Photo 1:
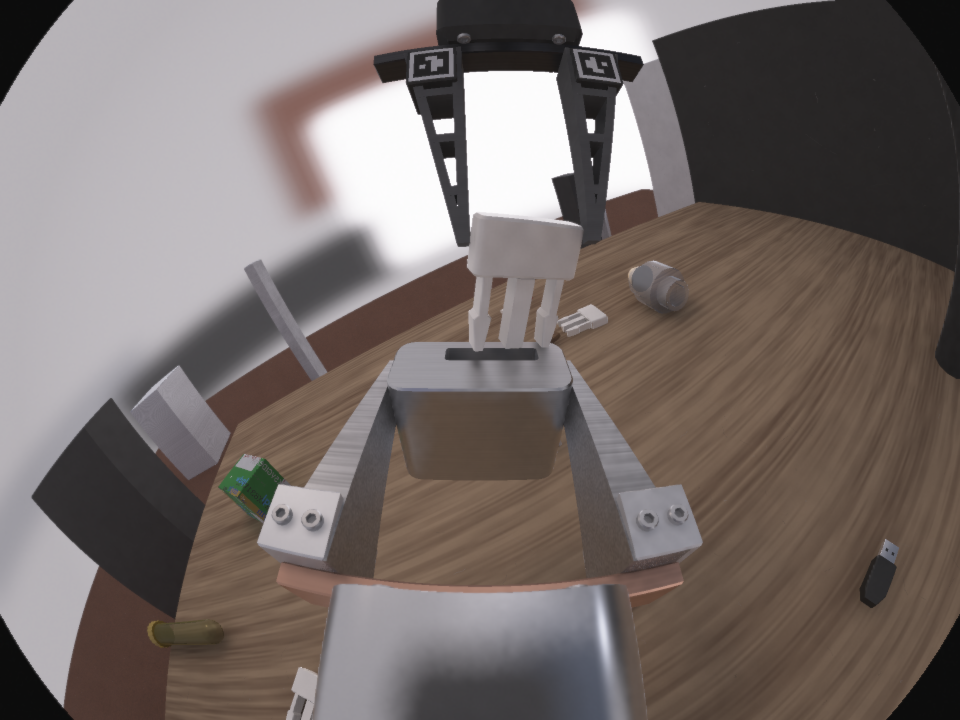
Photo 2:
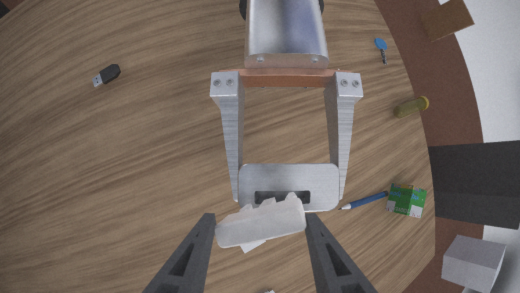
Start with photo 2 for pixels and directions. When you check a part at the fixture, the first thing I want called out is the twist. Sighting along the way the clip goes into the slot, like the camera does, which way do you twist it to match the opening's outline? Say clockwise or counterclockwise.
clockwise
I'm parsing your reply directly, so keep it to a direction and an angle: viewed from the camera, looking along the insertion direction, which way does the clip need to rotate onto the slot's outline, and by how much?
clockwise 17°
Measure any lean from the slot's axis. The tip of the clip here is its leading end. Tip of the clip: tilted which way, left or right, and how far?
6° to the right
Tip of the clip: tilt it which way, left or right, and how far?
6° to the left
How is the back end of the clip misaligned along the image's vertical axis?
Tilted down
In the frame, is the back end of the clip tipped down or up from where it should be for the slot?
down
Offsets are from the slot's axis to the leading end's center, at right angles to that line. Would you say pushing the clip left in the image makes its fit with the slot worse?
Yes
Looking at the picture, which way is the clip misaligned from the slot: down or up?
Down
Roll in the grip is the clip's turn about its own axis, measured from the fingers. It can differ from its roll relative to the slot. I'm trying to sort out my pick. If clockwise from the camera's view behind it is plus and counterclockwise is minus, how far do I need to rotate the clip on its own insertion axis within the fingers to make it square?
17°
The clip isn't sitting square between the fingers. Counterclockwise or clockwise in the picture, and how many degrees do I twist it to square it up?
Clockwise, 17°
